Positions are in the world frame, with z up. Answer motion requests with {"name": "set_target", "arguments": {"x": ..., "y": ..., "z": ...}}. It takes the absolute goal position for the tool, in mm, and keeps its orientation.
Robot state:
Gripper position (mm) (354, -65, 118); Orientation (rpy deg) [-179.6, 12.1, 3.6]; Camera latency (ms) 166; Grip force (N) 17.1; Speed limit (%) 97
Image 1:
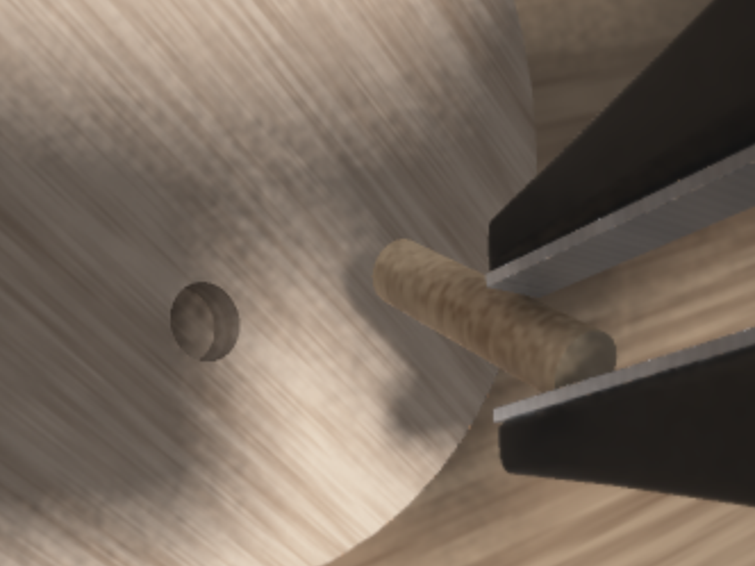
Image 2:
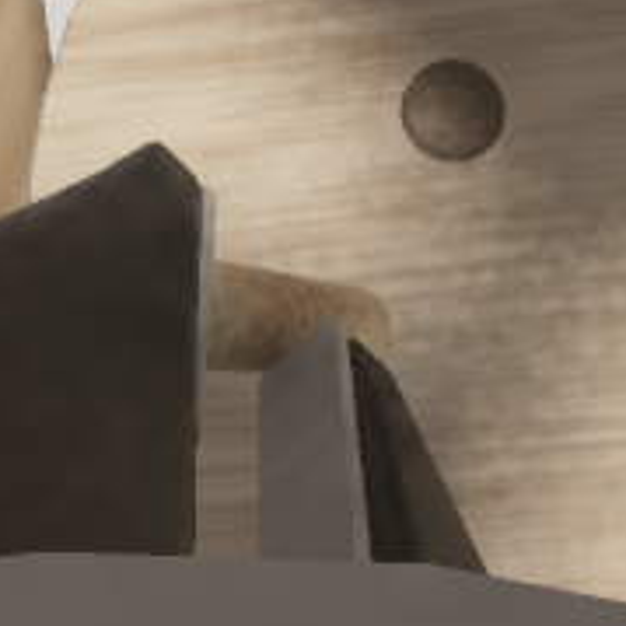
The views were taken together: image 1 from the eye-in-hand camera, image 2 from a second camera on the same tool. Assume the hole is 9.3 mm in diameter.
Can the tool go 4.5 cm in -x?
{"name": "set_target", "arguments": {"x": 309, "y": -65, "z": 118}}
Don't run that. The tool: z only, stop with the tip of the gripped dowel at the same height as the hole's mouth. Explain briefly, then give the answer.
Now at (354, -65, 118)
Move by (0, 0, -17)
x: 354 + 0 = 354
y: -65 + 0 = -65
z: 118 - 17 = 101
Answer: {"name": "set_target", "arguments": {"x": 354, "y": -65, "z": 101}}
